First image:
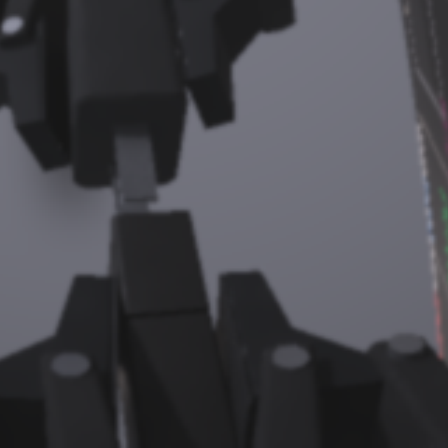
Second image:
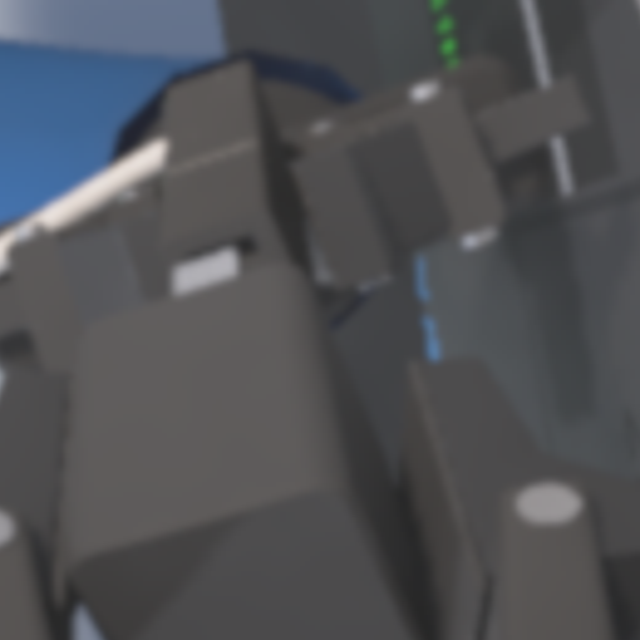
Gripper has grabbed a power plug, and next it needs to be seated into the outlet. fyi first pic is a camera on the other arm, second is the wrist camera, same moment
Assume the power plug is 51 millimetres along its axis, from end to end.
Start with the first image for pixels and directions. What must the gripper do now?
Swing the power plug's rear end 3° to the far side, pivoting on its tip. Shift the power plug 1.0 mm right and 4.5 mm to the near side. Then push it straight in.
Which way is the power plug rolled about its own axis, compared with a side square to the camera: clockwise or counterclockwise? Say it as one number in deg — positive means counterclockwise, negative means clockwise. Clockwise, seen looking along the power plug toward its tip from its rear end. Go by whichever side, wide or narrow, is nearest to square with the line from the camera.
+7
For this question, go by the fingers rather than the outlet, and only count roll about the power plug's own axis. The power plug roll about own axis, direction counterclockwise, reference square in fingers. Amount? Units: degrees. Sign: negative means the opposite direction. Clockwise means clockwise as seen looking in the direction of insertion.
+21
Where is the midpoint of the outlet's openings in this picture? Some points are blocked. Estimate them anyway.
(147, 248)
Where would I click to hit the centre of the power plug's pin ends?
(137, 222)
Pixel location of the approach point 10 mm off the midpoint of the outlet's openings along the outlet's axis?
(140, 203)
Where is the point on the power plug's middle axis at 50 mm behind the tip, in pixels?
(115, 35)
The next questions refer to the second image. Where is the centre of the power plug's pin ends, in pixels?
(228, 310)
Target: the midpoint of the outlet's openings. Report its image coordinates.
(244, 303)
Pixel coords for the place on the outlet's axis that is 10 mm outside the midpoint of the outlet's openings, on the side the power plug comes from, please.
(247, 347)
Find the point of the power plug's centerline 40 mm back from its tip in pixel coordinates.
(254, 560)
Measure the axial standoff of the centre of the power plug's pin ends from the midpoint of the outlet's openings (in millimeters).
9.4 mm
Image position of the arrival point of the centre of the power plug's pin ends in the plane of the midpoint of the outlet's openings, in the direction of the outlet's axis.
(226, 270)
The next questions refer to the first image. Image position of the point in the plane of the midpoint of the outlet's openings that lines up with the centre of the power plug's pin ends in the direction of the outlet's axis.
(143, 263)
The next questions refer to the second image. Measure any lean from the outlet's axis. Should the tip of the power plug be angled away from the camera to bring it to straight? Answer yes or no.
yes
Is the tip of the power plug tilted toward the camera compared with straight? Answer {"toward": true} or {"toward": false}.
{"toward": true}
